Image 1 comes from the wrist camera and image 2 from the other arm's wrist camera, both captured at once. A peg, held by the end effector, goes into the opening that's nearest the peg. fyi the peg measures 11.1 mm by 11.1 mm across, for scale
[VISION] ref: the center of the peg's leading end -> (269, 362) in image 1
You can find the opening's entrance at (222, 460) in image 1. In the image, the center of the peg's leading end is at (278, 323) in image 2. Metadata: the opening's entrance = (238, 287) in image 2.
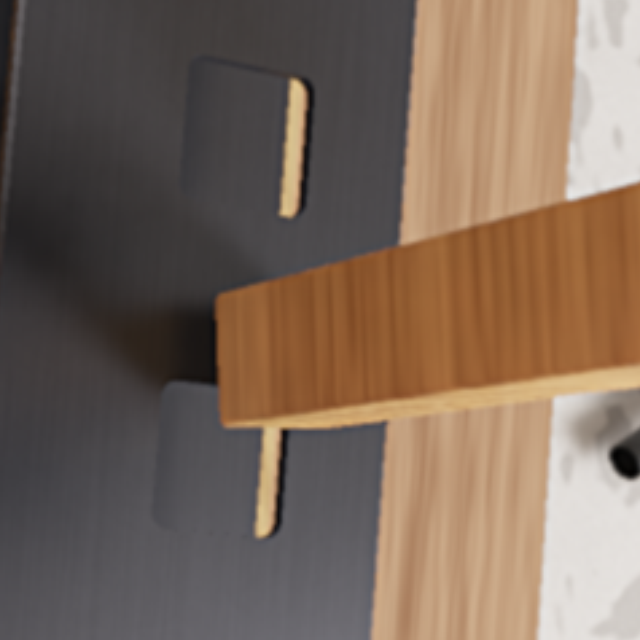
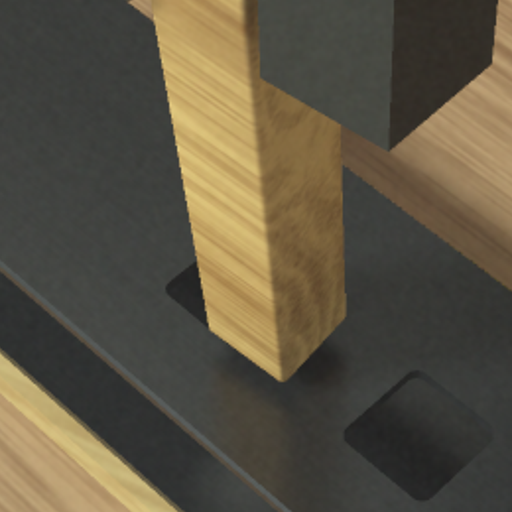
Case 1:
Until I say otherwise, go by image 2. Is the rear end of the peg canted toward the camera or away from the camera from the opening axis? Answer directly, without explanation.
toward
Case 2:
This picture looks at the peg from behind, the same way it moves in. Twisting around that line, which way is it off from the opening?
Counterclockwise.
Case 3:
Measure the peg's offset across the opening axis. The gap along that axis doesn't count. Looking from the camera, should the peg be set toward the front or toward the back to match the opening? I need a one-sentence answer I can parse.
It should be set toward the back.
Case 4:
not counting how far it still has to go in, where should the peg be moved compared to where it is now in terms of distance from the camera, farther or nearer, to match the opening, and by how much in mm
farther, 7.8 mm
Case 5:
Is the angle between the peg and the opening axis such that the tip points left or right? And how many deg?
1 degree right
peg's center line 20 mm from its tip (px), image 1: (422, 332)
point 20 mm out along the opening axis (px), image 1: (346, 461)
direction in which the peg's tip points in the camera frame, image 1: [-0.51, 0.09, 0.86]
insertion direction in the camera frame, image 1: [-0.42, 0.03, 0.91]
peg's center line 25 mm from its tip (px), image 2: (265, 204)
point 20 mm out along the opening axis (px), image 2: (229, 177)
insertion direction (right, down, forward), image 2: [-0.06, 0.57, 0.82]
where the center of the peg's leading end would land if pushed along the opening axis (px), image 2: (279, 340)
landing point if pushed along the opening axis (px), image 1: (250, 364)
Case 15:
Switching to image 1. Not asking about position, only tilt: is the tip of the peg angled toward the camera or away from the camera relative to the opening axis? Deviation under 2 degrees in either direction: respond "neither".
toward
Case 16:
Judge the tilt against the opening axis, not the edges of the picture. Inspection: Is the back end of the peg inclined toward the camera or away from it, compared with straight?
The back end is inclined 6° away from the camera.
